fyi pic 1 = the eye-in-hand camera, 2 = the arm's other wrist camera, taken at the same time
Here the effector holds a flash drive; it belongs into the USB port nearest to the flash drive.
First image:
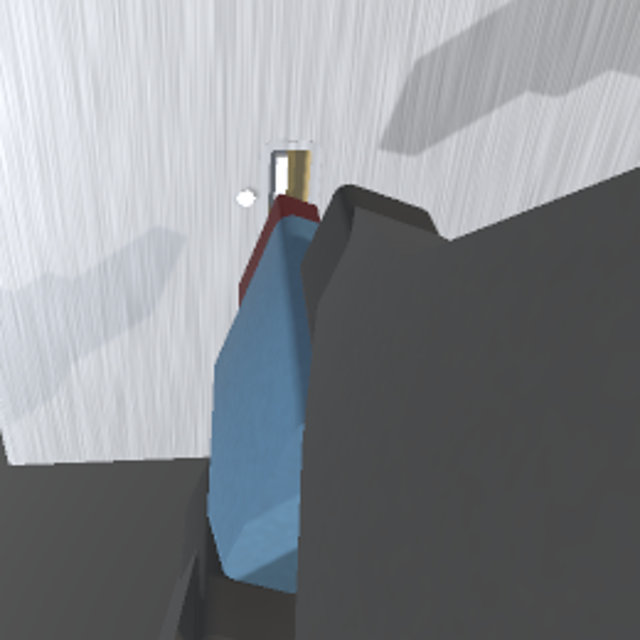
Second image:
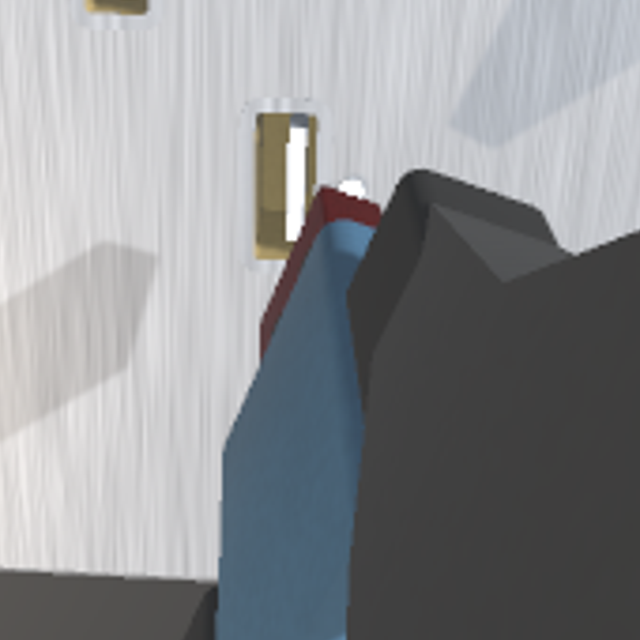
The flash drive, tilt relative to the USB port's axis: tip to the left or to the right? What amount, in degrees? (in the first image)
2.4 degrees right
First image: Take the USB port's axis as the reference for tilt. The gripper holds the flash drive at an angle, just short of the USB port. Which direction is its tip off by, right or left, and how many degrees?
Right, 2.4 degrees
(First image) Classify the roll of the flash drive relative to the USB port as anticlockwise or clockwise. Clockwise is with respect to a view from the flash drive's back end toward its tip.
Clockwise
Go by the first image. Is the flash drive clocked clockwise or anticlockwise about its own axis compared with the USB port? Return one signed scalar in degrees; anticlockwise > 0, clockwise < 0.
-19.7
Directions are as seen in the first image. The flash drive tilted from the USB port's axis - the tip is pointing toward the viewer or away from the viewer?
Away
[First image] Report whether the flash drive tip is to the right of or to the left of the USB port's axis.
Left
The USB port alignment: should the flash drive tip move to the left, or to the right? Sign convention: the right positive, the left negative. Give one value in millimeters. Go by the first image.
2.5
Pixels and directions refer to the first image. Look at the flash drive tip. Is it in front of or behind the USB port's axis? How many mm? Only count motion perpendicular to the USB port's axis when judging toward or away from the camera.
1.9 mm in front
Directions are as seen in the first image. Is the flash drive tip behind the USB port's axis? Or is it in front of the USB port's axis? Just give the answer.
In front
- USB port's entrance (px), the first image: (288, 195)
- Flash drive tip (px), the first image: (277, 246)
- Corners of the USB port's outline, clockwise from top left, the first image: (270, 150), (311, 149), (305, 237), (267, 238)
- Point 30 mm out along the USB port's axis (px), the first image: (328, 362)
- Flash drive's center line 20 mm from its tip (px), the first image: (287, 358)
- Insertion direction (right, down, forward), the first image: [-0.06, -0.57, 0.82]
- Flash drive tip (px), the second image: (318, 266)
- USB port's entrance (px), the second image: (284, 188)
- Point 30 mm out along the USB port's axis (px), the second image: (264, 361)
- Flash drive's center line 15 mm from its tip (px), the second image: (330, 387)
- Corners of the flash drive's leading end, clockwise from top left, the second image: (320, 182), (381, 203), (316, 343), (258, 325)
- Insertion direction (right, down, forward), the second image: [0.07, -0.40, 0.91]
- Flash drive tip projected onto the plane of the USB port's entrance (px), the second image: (319, 204)
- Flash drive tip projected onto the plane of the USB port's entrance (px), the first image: (265, 187)
